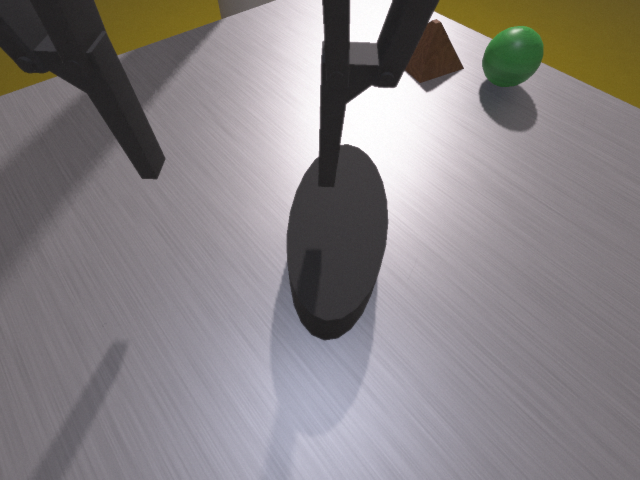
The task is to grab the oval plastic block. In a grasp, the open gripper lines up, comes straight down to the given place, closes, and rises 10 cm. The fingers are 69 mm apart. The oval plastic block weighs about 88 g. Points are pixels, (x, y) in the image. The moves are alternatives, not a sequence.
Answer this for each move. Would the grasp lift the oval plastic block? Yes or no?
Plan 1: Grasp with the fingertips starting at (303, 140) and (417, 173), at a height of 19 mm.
No
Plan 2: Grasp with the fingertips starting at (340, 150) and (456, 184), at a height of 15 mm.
No
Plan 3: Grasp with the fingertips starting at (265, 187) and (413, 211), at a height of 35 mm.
No
